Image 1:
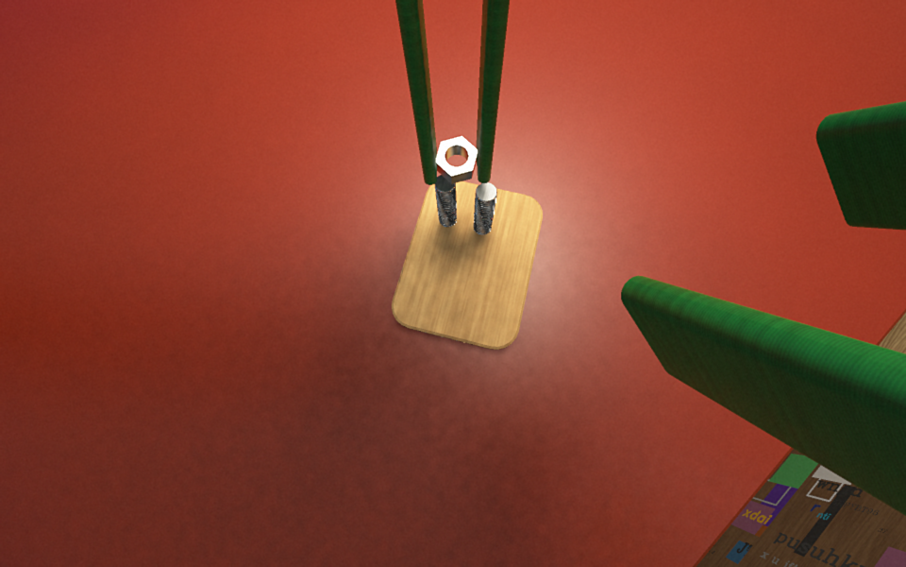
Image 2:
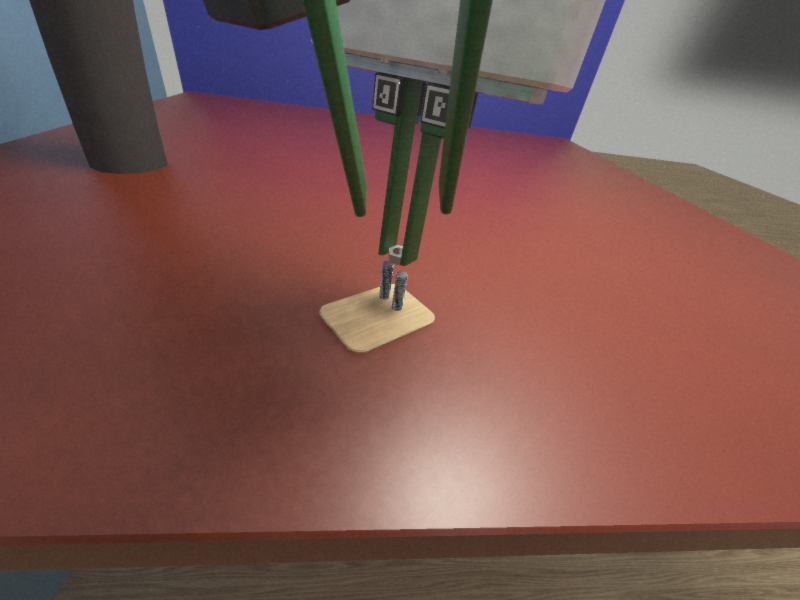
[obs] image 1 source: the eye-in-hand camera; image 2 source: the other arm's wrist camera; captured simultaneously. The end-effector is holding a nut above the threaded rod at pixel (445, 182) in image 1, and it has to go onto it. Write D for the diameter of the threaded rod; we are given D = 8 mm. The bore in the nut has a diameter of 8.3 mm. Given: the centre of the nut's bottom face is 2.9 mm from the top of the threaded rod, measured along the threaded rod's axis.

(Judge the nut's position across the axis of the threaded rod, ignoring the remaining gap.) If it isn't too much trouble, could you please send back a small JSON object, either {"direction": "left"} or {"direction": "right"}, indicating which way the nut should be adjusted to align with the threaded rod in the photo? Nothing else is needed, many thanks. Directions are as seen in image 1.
{"direction": "left"}

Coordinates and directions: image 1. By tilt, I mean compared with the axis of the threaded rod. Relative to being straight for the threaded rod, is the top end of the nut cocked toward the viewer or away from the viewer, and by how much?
Toward the viewer, 7°

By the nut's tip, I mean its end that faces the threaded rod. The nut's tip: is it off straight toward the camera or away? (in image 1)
Away, by 7°.

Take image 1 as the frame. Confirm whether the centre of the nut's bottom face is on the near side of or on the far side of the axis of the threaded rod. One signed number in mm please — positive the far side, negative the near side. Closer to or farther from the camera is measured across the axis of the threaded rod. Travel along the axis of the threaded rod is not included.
4.9

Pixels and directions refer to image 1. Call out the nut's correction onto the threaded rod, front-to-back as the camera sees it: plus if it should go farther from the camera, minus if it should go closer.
-4.9 mm
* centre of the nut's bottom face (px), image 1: (456, 165)
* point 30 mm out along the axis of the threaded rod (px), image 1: (440, 124)
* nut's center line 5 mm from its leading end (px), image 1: (456, 158)
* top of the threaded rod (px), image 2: (388, 263)
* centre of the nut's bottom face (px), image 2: (398, 259)
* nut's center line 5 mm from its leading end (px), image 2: (398, 253)
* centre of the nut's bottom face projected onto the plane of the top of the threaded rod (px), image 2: (397, 263)
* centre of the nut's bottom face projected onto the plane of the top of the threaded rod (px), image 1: (456, 170)

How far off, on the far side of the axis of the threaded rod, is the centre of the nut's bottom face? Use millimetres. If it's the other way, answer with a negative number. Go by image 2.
1.7

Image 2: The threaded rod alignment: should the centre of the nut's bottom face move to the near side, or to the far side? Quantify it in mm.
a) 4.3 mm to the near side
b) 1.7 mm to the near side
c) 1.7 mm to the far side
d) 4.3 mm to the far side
b
